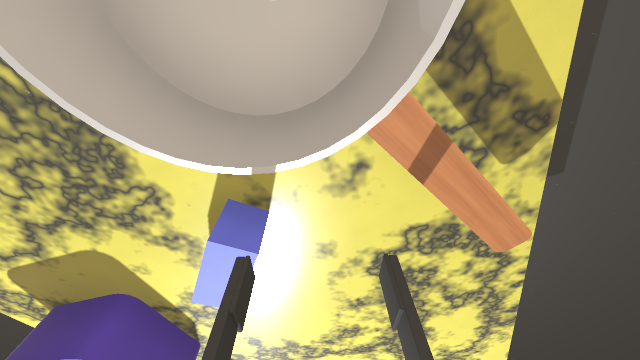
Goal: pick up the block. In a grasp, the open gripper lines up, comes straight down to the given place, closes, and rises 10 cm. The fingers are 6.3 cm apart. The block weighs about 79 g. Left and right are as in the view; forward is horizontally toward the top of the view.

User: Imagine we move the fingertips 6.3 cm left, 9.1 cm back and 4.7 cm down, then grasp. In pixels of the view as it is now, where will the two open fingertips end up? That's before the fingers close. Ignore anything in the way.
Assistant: [209, 286] and [281, 285]

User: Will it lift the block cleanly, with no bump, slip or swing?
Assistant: No.
